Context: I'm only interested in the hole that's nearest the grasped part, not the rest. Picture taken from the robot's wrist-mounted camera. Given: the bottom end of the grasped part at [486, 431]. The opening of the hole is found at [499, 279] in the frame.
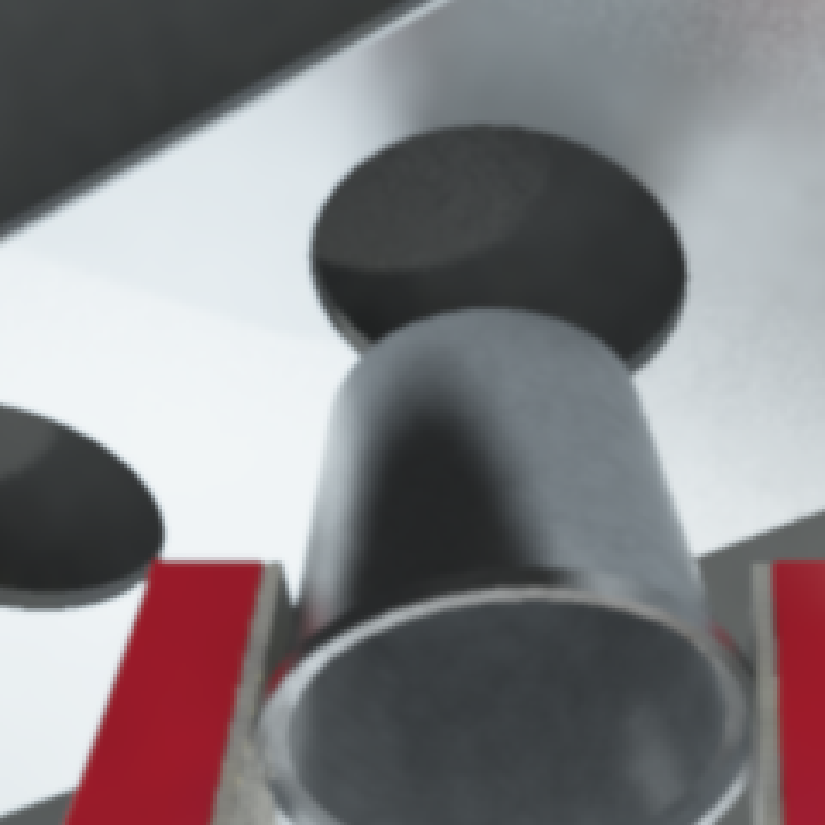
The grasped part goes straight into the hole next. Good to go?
No. Swing the grasped part's tail end 7° to the left and 4° away from the viewer, pivoting on its leading end. Then push it straight in.
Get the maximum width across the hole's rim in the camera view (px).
380 px
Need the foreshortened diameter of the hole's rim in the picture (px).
283 px
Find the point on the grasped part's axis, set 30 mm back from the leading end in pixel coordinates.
[508, 703]
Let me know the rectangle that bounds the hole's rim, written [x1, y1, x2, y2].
[308, 125, 686, 409]
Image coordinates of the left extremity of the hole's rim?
[308, 257]
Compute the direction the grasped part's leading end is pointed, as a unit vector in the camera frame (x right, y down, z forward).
[-0.12, -0.71, 0.70]
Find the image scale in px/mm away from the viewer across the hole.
8.0
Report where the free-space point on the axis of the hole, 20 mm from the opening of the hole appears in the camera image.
[483, 435]
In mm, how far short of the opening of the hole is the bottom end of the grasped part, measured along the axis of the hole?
17.3 mm
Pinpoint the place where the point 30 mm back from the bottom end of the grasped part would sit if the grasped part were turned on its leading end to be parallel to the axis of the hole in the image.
[457, 718]
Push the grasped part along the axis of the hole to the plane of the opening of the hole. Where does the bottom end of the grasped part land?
[500, 297]
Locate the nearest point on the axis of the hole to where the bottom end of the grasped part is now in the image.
[485, 413]
